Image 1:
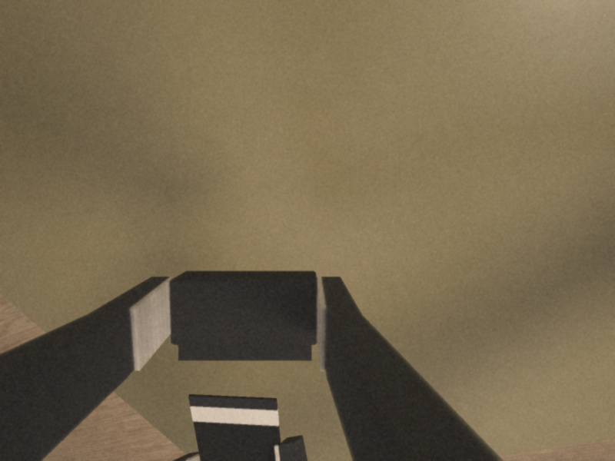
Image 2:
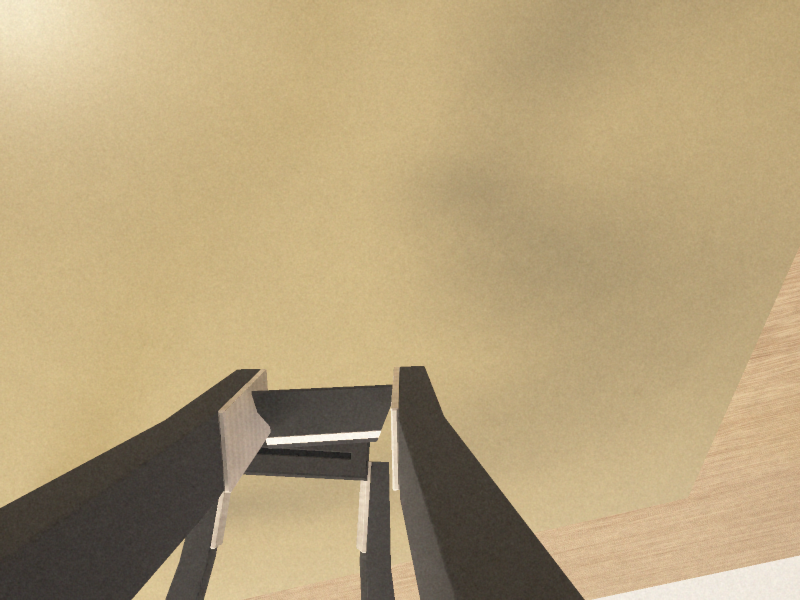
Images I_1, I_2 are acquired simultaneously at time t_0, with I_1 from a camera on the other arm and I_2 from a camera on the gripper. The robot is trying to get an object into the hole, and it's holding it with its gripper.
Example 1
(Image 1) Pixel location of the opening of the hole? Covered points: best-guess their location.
(248, 353)

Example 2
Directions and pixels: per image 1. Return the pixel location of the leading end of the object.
(232, 397)

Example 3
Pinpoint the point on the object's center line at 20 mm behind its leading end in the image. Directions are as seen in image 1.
(238, 446)

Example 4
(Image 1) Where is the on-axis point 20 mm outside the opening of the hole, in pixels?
(248, 416)

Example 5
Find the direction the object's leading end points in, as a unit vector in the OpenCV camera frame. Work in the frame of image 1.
[-0.05, -0.95, -0.31]

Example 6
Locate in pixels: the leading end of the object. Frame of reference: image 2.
(323, 443)

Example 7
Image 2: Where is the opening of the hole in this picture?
(301, 452)

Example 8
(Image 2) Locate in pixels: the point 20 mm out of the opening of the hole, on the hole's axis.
(301, 452)

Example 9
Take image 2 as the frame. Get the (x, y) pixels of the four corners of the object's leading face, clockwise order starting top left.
(269, 445), (375, 438), (375, 441), (269, 448)

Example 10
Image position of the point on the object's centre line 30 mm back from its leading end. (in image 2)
(325, 405)

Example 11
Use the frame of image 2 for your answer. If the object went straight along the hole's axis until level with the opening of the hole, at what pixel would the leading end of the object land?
(321, 444)

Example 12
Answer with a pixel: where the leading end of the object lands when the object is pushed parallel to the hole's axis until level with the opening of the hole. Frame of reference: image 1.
(231, 349)

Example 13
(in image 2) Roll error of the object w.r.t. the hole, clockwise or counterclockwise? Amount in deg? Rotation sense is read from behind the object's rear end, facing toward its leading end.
Counterclockwise, 7 deg

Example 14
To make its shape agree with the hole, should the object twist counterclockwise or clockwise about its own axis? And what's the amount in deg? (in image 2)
Clockwise, 7 deg

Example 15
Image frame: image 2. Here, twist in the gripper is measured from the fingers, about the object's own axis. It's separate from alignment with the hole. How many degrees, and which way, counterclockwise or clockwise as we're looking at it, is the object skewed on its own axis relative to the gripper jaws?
6 degrees counterclockwise

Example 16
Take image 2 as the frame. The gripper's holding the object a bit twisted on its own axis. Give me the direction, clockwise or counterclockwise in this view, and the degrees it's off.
Counterclockwise, 6°

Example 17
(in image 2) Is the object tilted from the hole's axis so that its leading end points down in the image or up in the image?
Down

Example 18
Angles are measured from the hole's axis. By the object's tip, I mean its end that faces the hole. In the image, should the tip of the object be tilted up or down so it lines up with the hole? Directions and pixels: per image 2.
up

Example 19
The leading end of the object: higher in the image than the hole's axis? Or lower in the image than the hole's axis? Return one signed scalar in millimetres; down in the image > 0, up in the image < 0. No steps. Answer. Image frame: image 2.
-2

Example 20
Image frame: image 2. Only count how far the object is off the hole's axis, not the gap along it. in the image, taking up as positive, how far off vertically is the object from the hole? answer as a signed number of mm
+2 mm

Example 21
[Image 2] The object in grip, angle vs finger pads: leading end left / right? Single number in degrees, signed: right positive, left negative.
-10

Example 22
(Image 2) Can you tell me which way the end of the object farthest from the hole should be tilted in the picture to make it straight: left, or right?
Right

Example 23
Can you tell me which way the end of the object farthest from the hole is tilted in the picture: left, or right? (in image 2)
Left

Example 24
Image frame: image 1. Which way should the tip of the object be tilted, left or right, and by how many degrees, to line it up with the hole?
Right, 5 degrees

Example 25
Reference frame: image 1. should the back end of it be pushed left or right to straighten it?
left
